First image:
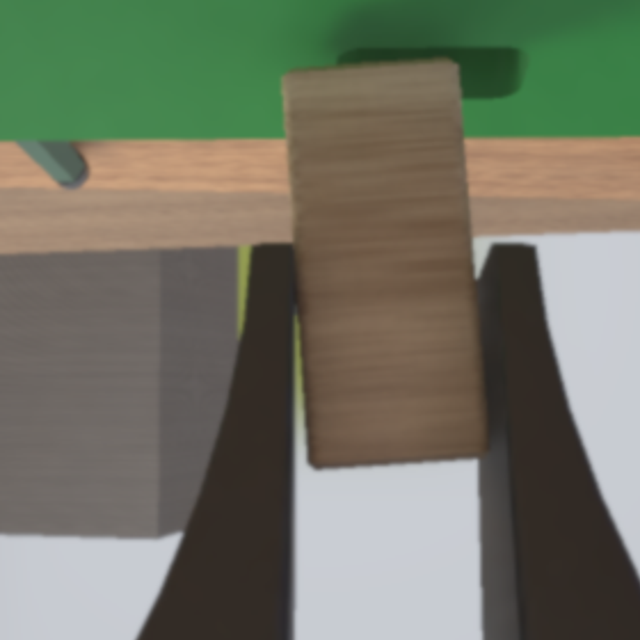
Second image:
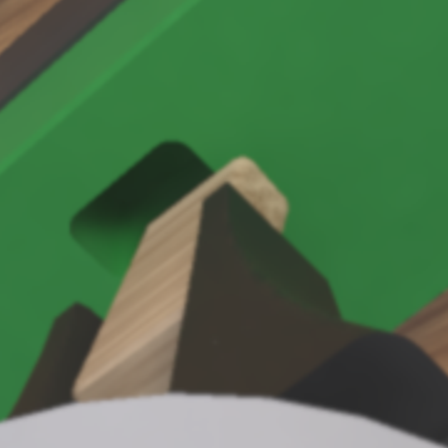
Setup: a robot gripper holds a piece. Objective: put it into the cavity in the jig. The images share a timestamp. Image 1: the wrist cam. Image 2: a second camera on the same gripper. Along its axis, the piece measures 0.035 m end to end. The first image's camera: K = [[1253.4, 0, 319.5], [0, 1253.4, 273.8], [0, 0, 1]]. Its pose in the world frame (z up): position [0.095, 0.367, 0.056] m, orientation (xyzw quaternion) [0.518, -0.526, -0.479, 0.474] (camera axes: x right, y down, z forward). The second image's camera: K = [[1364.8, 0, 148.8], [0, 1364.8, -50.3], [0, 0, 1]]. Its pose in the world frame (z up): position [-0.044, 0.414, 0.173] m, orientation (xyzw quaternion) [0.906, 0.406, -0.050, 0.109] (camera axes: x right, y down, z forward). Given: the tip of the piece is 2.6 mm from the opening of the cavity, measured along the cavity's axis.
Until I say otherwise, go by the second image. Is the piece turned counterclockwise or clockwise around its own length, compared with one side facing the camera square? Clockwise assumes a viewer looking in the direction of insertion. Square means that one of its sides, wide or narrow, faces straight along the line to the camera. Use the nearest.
Clockwise

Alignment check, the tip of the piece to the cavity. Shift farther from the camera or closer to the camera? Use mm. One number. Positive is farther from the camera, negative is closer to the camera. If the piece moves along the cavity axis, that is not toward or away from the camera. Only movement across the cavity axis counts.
0.5

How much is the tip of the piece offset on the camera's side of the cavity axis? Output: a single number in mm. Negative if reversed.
0.5

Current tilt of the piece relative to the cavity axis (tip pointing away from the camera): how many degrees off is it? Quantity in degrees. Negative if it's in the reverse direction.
5

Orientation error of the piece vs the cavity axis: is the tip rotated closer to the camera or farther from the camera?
Farther

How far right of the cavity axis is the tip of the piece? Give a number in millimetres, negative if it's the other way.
7.9

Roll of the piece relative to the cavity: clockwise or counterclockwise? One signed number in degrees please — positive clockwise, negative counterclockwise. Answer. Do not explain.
1
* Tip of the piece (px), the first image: [368, 74]
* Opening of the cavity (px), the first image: [430, 74]
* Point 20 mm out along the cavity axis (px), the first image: [437, 275]
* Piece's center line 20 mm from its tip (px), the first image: [384, 294]
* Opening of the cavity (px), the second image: [147, 210]
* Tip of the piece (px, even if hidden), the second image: [217, 218]
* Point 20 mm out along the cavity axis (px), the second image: [142, 309]
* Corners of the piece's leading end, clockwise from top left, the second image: [149, 230], [244, 157], [286, 205], [190, 276]
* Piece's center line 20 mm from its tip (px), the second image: [186, 303]
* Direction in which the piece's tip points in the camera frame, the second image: [0.20, -0.23, 0.95]
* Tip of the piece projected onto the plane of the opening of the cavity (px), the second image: [216, 206]
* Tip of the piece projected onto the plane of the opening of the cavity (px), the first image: [367, 49]

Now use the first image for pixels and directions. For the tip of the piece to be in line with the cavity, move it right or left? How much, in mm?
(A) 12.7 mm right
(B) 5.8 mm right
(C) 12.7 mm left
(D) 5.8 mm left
B

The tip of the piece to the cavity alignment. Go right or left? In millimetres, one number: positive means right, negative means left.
5.8

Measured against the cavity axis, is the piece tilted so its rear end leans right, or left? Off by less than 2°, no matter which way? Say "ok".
Right

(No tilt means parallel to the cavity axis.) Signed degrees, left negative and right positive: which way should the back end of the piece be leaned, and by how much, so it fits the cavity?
-3°
